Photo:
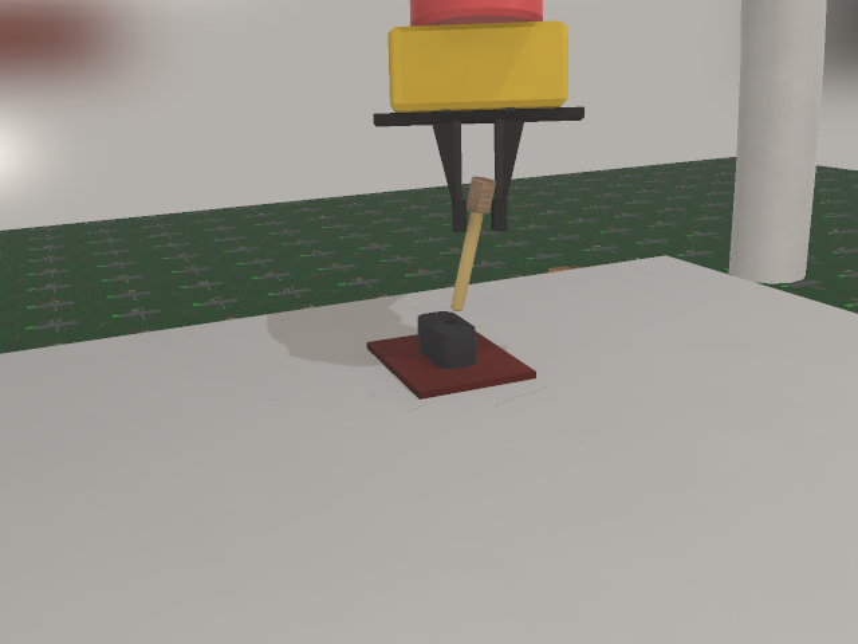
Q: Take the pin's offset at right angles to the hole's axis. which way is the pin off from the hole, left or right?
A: right
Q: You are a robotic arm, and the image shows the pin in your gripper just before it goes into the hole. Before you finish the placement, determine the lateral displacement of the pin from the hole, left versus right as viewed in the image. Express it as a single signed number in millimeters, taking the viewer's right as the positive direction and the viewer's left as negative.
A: +4.0 mm
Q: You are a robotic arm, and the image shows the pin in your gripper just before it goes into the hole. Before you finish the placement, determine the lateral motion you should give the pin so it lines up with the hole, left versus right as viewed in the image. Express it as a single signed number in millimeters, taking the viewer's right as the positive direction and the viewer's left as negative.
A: -4.0 mm
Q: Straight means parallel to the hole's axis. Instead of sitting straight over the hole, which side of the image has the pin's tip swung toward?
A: Left
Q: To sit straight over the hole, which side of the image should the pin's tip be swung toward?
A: Right
